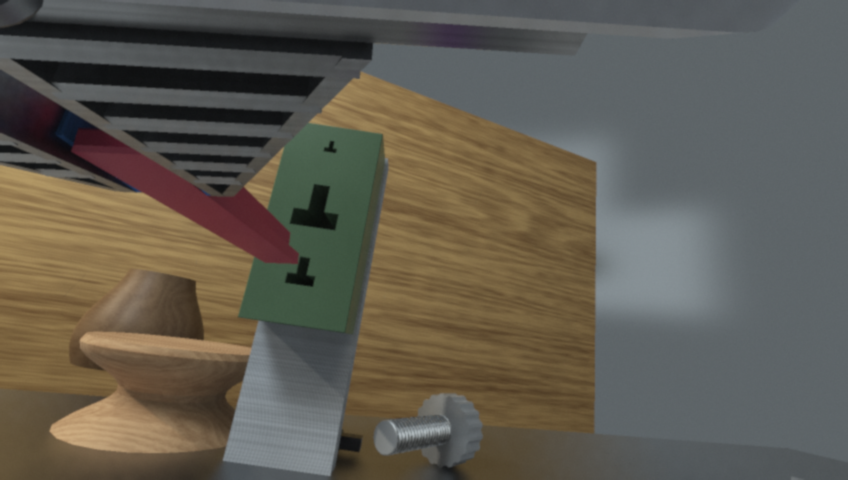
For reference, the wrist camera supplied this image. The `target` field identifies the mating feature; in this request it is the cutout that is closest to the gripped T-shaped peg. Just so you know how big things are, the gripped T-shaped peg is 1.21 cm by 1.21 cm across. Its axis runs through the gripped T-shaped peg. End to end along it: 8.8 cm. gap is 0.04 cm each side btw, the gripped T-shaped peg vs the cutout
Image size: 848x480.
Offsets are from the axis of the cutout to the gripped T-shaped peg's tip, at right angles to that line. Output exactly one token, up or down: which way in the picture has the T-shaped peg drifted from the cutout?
up

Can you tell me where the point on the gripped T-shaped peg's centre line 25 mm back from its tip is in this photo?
(260, 229)

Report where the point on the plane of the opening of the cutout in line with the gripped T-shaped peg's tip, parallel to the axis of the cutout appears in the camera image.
(303, 264)

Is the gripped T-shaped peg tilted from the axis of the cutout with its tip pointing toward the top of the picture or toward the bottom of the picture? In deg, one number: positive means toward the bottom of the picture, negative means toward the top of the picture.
-0.6

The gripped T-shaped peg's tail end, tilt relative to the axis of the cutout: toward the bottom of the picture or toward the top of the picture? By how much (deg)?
Down, 0.6°

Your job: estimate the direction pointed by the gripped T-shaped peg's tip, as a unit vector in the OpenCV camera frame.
[-0.06, 0.27, 0.96]

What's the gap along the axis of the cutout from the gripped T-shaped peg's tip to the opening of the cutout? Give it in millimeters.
30.7 mm

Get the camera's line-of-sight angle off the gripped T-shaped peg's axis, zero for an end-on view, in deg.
21.3°

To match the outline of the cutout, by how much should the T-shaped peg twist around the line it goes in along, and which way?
Clockwise, 6.7°.

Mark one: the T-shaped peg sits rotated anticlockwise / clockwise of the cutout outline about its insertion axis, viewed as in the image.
anticlockwise

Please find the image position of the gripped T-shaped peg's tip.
(284, 248)

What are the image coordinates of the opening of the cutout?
(302, 271)

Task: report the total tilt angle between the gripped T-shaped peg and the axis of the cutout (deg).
0.7°
